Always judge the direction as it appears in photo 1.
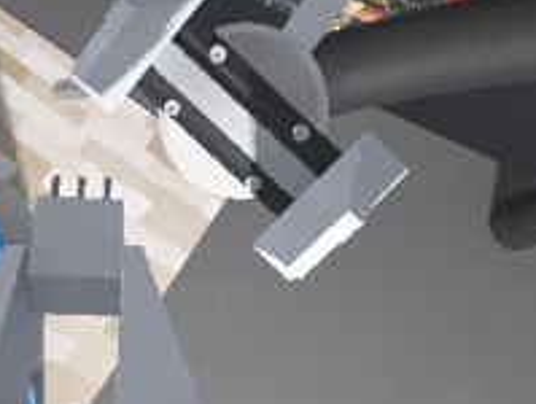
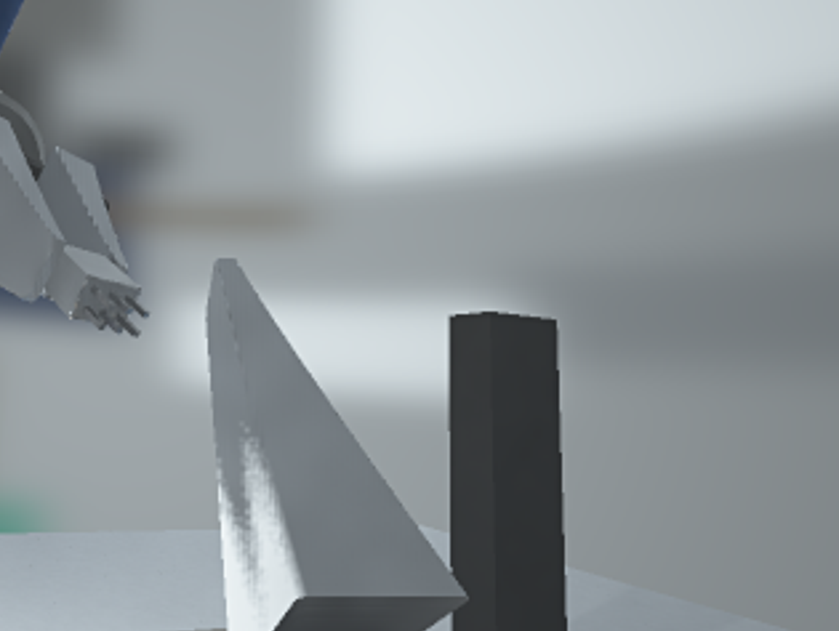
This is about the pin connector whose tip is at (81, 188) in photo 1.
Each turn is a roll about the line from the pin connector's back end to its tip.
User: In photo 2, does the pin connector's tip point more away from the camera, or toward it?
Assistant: Toward
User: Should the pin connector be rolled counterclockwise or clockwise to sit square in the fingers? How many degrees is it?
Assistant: Counterclockwise, 4.9 degrees
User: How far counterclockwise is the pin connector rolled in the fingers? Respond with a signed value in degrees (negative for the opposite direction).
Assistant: -4.9
